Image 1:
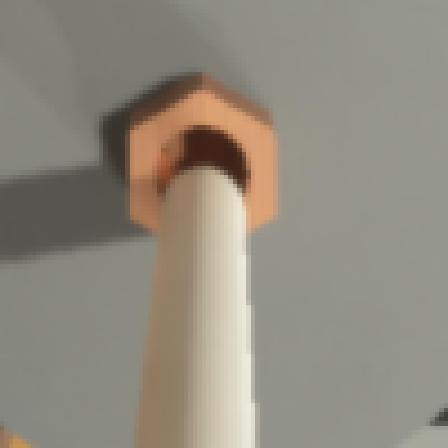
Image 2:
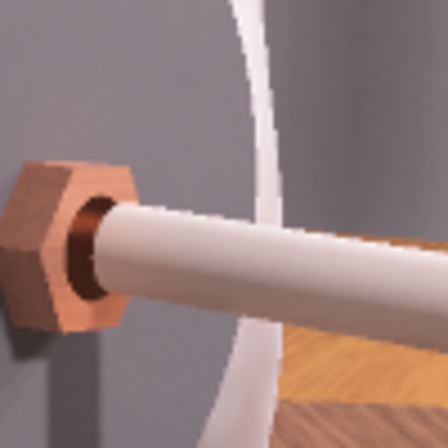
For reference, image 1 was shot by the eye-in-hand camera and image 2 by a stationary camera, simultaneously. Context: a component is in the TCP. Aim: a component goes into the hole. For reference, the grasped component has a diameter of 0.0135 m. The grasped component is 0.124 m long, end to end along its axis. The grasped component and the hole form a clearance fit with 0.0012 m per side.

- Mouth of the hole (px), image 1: [202, 174]
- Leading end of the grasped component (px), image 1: [202, 209]
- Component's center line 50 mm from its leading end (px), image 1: [196, 381]
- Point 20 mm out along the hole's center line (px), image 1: [204, 229]
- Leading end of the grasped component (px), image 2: [120, 247]
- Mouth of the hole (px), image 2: [96, 248]
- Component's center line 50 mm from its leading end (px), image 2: [408, 297]
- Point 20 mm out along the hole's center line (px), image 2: [208, 263]
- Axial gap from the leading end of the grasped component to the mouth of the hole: 0 mm
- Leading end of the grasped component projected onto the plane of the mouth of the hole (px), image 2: [118, 247]
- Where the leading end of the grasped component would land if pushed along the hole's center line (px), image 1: [202, 208]

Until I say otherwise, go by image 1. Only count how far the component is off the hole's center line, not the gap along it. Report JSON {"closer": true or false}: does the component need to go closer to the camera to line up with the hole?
{"closer": true}

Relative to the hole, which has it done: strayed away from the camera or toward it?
away

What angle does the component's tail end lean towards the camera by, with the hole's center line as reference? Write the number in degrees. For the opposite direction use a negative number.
1.0

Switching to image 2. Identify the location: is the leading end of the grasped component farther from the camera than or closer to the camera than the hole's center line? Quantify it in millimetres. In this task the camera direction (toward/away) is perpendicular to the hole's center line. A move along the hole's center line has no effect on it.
Farther, 6 mm
